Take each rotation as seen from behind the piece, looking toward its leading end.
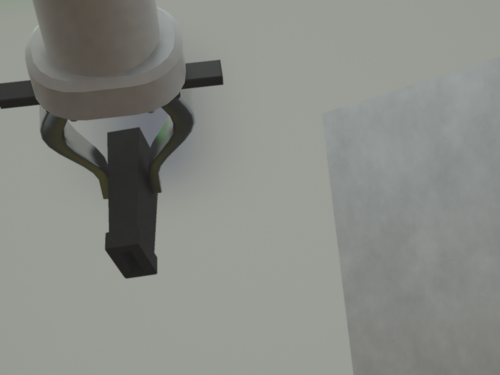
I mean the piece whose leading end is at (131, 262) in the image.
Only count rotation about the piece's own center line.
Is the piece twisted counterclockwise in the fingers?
no

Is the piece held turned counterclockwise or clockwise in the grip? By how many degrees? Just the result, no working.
clockwise, 11 degrees
